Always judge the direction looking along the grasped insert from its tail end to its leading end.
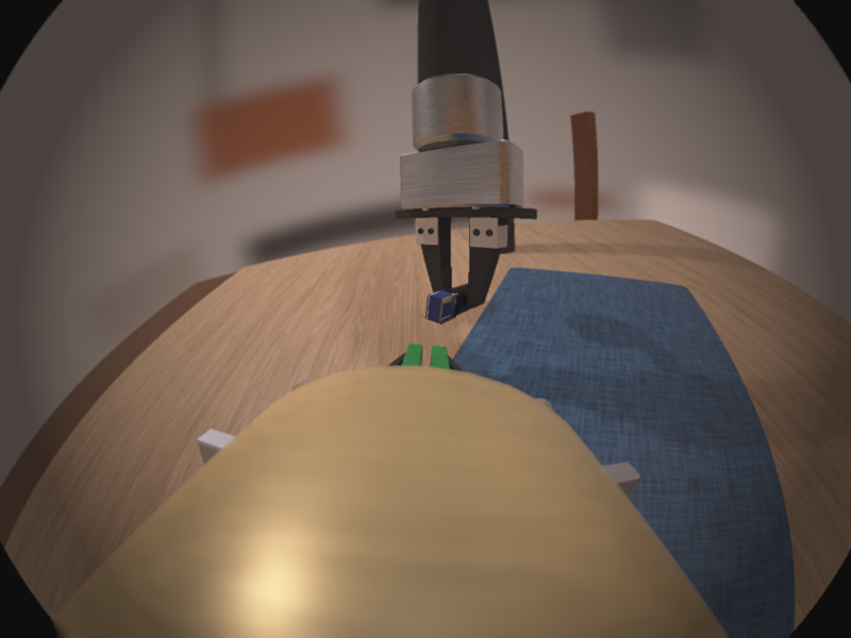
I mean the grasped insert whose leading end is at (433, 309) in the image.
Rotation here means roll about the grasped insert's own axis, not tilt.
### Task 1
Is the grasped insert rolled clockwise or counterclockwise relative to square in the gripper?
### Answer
Counterclockwise
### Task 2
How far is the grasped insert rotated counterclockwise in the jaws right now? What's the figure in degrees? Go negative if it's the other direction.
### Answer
7
